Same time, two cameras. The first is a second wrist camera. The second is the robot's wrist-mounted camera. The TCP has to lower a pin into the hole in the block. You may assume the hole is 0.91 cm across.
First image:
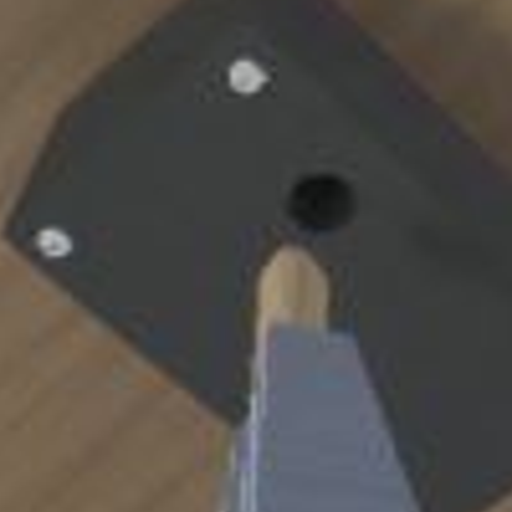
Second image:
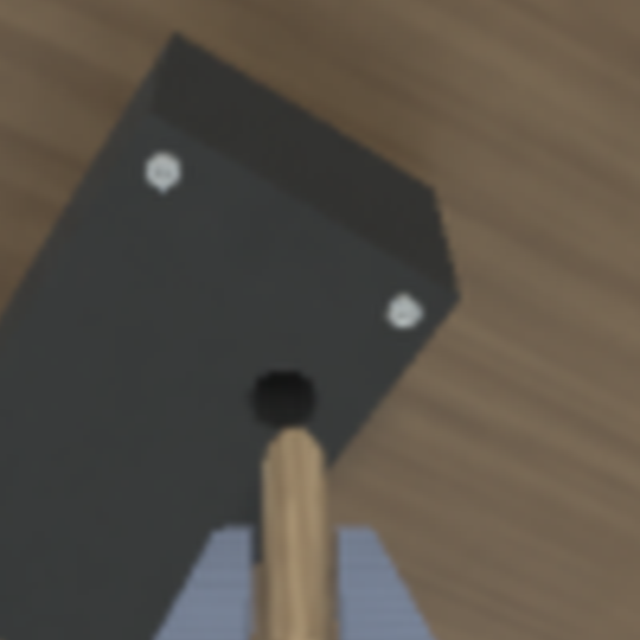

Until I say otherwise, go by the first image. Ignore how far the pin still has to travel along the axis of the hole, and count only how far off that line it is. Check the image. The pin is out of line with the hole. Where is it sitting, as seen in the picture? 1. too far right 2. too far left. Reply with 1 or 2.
2
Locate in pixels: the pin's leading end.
(292, 263)
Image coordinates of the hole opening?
(323, 205)
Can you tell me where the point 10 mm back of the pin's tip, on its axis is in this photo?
(291, 312)
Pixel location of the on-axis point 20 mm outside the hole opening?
(324, 290)
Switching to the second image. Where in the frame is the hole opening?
(282, 401)
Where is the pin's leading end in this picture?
(294, 443)
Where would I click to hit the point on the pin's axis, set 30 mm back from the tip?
(294, 589)
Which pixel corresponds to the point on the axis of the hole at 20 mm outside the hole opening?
(281, 480)
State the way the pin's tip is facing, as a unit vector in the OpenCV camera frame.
[-0.02, -0.55, 0.83]
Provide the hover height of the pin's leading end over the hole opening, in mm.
18 mm
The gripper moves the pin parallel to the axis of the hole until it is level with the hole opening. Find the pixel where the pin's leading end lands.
(294, 374)
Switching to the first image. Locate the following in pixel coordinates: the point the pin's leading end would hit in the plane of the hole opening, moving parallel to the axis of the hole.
(294, 189)
